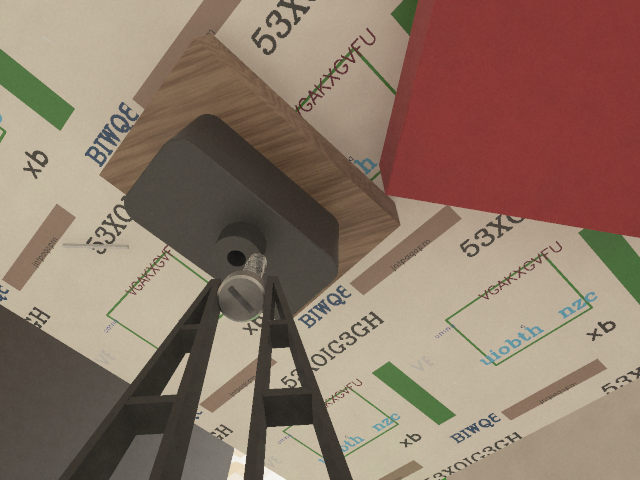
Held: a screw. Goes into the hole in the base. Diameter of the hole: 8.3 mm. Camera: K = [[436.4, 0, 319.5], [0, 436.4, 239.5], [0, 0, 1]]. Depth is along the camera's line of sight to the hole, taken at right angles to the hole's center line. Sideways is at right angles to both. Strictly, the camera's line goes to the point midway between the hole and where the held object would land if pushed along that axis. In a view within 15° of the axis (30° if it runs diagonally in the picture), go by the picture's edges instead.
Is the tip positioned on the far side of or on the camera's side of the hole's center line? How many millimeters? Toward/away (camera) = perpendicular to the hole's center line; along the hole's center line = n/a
6.2 mm to the camera's side

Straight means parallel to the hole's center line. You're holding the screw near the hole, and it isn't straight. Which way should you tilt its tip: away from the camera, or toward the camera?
toward

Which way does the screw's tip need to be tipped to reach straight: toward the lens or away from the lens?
Toward the lens, by 19°.
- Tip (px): [257, 262]
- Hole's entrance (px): [236, 258]
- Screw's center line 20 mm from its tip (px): [252, 274]
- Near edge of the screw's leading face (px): [261, 253]
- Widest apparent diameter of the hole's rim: 19 px
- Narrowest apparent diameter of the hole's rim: 16 px
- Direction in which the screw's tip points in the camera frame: [-0.04, -0.18, 0.98]
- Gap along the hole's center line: 6.5 mm
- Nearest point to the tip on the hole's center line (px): [233, 266]
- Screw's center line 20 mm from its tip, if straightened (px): [248, 290]
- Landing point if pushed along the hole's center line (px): [260, 254]
